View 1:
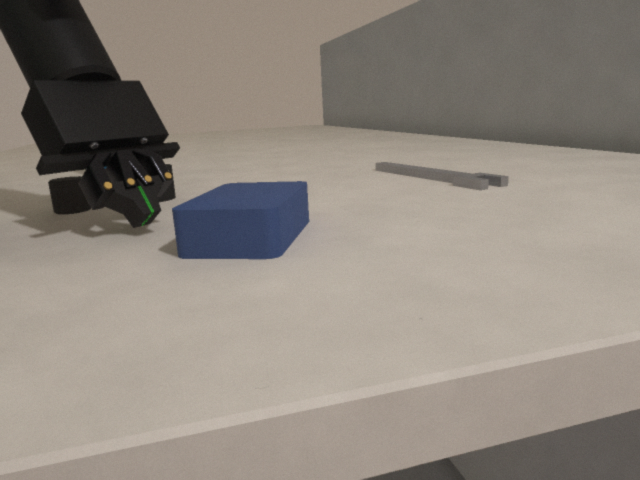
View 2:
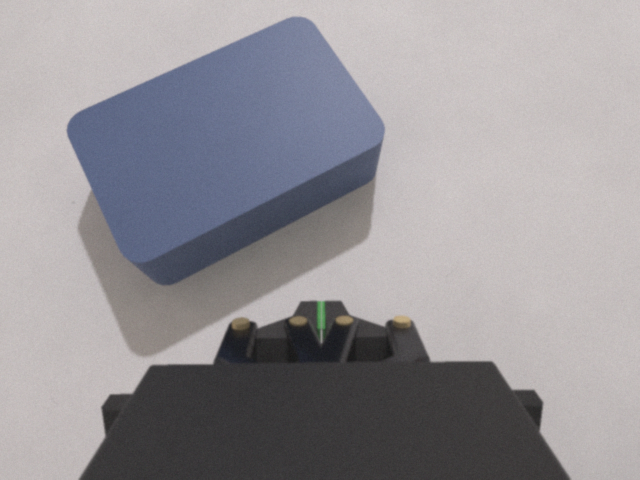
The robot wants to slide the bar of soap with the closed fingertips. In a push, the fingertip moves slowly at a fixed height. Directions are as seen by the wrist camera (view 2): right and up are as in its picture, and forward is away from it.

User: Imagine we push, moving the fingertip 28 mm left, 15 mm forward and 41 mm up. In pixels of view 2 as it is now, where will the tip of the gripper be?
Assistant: (237, 198)

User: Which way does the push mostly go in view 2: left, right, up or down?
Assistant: up

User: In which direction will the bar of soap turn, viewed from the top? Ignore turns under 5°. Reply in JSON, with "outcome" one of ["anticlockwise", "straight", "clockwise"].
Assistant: {"outcome": "clockwise"}

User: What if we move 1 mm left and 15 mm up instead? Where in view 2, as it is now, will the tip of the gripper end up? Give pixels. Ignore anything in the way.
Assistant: (316, 278)

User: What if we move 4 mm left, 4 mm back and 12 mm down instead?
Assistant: (306, 372)
